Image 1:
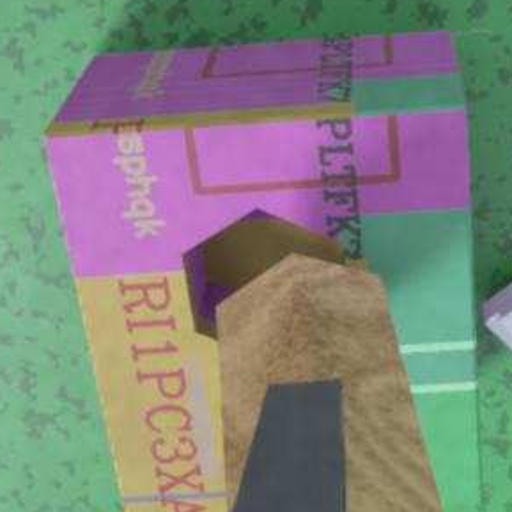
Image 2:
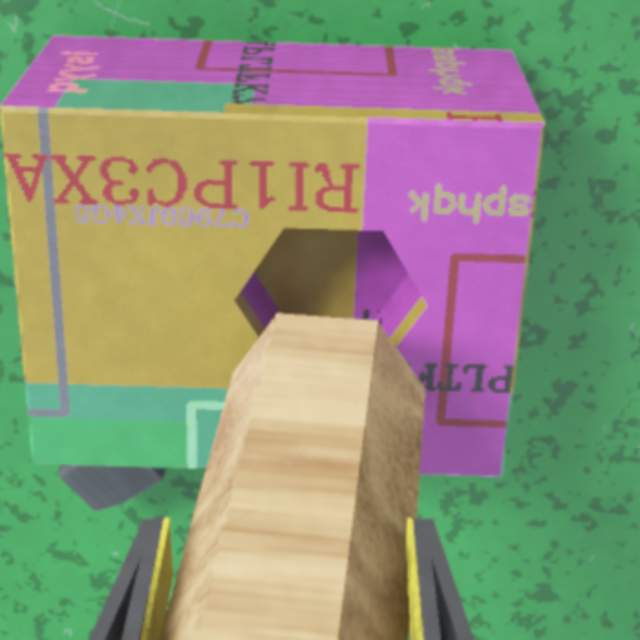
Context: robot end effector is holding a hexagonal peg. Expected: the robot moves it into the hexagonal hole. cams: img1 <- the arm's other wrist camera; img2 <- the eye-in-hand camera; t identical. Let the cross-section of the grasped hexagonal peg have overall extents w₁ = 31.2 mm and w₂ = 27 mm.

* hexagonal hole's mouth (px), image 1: (267,288)
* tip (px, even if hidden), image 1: (304,321)
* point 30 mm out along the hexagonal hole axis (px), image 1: (250,404)
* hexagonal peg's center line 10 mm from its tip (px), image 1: (311,365)
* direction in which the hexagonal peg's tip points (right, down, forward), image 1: [-0.16, -0.47, 0.87]
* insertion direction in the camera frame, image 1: [0.00, -0.38, 0.93]
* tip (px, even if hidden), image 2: (329,375)
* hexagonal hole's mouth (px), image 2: (330,303)
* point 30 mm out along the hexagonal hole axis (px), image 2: (330,418)
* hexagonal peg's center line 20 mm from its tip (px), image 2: (312,474)
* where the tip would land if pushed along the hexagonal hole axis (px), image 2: (329,338)
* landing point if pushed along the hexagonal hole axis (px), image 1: (307,286)
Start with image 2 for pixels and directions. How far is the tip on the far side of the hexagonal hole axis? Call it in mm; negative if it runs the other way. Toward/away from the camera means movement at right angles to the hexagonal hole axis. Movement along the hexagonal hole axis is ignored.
+7.1
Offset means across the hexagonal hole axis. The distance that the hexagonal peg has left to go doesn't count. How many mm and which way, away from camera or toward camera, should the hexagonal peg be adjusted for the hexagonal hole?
7.1 mm toward the camera.
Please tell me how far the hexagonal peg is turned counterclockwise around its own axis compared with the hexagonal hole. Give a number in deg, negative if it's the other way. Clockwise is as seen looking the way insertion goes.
+2
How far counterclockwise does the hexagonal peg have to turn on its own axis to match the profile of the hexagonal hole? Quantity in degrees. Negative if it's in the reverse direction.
-2
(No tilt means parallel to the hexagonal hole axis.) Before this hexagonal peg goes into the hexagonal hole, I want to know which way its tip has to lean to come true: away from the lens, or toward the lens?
Away from the lens
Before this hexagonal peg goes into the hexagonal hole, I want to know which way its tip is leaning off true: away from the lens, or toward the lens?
Toward the lens
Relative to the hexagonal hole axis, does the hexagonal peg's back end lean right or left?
left
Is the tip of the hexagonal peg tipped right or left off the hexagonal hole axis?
right
